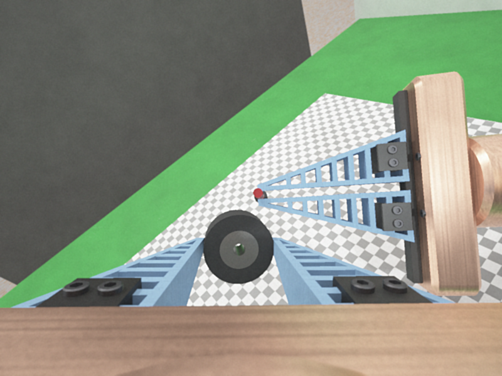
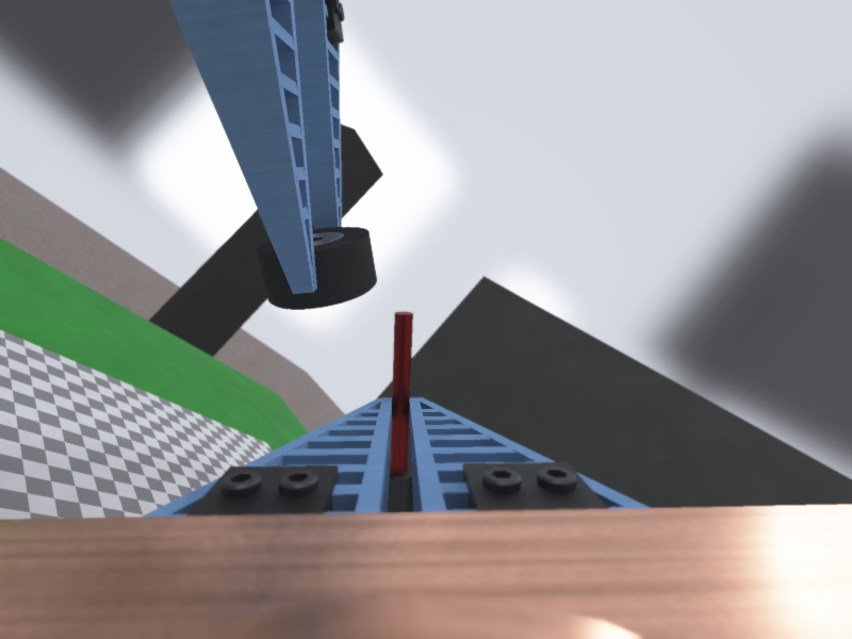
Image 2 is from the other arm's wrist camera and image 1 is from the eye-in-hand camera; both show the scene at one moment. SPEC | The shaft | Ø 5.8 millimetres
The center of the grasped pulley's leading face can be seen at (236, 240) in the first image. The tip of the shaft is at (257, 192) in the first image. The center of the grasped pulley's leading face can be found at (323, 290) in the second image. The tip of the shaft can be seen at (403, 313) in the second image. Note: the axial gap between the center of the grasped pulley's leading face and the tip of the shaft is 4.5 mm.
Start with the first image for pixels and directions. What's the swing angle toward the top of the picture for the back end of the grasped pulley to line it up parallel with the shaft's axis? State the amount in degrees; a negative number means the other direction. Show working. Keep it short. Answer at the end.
Leading end at (236, 240)
10 mm back along its center line: (238, 245)
If it were straight, that would be at (234, 242)
The difference has a component of 2.9 px toward the bottom of the picture
At about 1.86 px/mm, that's 2.9 / 1.86 = 1.6 mm
Its back end leans asin(1.6 / 10) = 9° that way, so its leading end points toward the top of the picture
Answer: 9
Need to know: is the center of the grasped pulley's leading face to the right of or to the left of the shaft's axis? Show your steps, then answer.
Leading end at (236, 240), shaft at (257, 192)
Gap along the axis ≈ 4.5 mm
Pushed straight on, it lands at (237, 239)
Its miss has a component of 20.4 px left
Scale that way ≈ 1.67 px/mm
Offset = 20.4 / 1.67 = 12.2 mm
Answer: Left
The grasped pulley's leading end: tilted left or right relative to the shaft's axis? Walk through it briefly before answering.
Leading end at (236, 240)
10 mm back along its center line: (238, 245)
If it were straight, that would be at (234, 242)
The difference has a component of 3.6 px right
At about 1.83 px/mm, that's 3.6 / 1.83 = 2.0 mm
Its back end leans asin(2.0 / 10) = 12° that way, so its leading end points left
Answer: Left
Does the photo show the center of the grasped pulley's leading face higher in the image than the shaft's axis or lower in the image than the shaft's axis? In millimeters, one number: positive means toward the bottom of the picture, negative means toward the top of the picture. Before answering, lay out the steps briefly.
Leading end at (236, 240), shaft at (257, 192)
Gap along the axis ≈ 4.5 mm
Pushed straight on, it lands at (237, 239)
Its miss has a component of 47.0 px toward the bottom of the picture
Scale that way ≈ 1.68 px/mm
Offset = 47.0 / 1.68 = 28.0 mm
Answer: 28.0
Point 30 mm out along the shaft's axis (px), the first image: (255, 189)
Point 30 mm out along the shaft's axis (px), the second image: (407, 215)
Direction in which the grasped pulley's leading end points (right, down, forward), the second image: [0.12, 0.91, 0.39]
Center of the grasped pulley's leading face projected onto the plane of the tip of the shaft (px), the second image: (323, 303)
